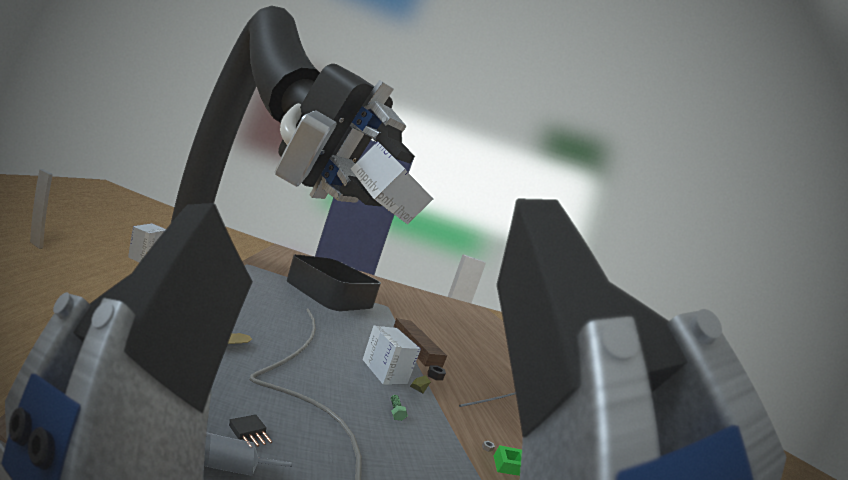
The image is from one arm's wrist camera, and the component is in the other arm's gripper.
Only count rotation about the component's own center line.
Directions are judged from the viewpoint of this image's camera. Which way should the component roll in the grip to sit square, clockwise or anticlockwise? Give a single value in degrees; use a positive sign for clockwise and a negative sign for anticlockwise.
-16

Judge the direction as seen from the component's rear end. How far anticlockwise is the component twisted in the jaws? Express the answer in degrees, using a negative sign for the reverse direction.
16

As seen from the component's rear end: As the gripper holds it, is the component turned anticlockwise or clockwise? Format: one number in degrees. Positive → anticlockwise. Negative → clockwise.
16

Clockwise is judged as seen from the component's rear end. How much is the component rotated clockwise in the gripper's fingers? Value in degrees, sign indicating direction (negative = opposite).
-16
